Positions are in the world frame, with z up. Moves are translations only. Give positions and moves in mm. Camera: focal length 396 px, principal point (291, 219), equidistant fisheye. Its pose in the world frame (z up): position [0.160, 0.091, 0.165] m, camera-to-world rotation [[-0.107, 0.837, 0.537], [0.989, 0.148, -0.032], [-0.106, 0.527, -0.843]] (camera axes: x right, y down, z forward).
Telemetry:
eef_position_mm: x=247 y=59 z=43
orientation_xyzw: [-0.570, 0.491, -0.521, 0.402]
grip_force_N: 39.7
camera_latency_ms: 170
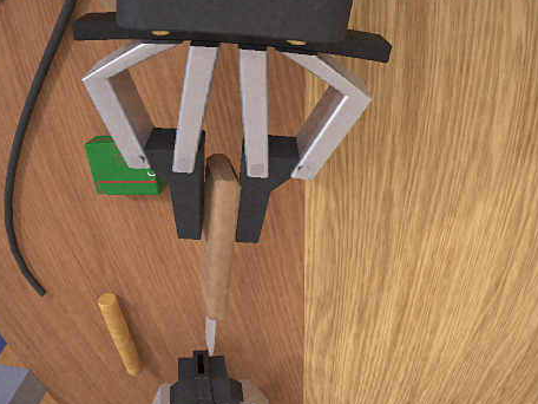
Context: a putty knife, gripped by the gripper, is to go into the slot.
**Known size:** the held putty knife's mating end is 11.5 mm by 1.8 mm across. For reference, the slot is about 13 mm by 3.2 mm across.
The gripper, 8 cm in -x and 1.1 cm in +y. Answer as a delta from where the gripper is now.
x=-80 y=11 z=0
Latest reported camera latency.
170 ms
